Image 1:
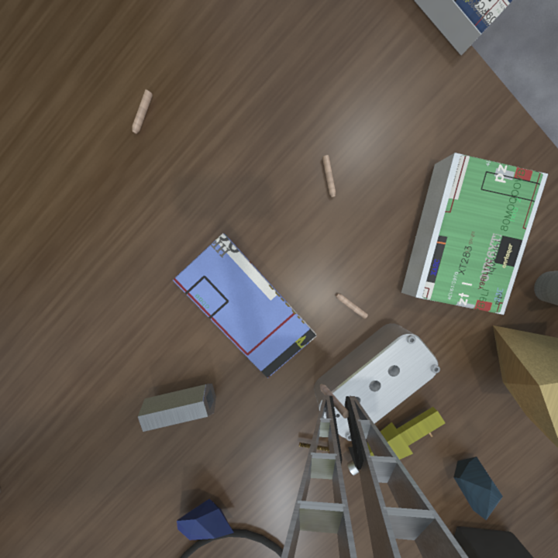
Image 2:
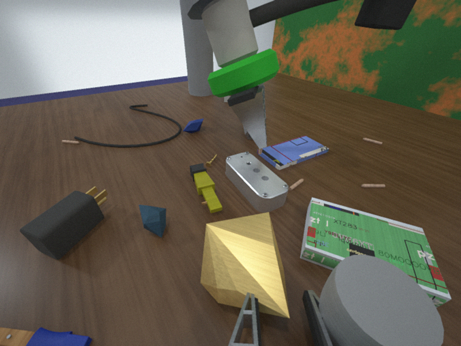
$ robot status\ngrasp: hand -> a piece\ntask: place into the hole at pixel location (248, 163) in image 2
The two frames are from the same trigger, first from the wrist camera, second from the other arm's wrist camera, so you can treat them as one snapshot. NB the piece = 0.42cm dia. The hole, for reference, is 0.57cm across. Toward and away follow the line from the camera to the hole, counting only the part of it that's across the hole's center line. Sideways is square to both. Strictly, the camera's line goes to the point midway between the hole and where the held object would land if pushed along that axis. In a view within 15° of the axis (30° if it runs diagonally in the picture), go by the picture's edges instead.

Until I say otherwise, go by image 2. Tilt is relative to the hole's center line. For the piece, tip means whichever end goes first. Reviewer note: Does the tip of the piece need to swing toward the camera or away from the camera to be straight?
The tip needs to swing 17.1° toward the camera.
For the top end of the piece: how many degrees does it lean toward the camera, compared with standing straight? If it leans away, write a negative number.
+17.1°
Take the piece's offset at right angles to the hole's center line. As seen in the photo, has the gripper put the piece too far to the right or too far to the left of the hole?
It has put it too far to the right.
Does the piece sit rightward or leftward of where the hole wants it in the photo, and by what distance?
Rightward, 12.1 mm
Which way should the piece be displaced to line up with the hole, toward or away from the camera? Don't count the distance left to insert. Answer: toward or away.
toward
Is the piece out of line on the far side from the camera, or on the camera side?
On the far side from the camera, 23.4 mm.
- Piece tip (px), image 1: [321, 385]
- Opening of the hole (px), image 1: [356, 400]
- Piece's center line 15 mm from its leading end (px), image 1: [333, 400]
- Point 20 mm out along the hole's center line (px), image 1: [369, 425]
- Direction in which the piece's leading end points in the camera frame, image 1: [-0.31, -0.08, 0.95]
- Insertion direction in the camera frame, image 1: [-0.02, -0.11, 0.99]
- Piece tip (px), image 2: [259, 153]
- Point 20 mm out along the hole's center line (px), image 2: [250, 148]
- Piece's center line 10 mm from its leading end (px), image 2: [260, 148]
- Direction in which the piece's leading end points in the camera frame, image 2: [0.03, 0.57, 0.82]
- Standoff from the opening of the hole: 0.5 mm
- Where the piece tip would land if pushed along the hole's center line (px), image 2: [259, 154]
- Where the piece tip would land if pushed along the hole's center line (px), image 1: [321, 385]
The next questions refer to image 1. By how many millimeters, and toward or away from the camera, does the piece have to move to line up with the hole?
20.0 mm away from the camera.
